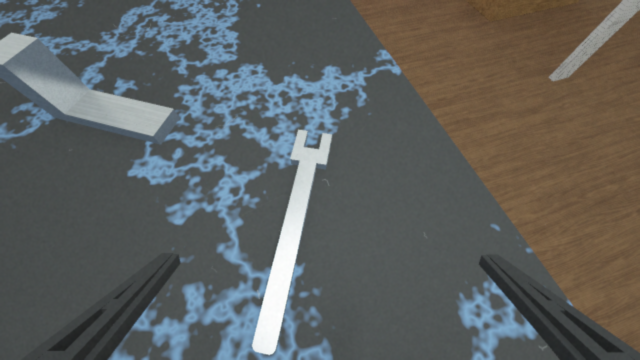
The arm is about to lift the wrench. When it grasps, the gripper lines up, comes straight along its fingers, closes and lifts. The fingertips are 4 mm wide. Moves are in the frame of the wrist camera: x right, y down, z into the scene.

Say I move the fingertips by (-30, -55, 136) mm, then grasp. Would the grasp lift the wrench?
Yes.
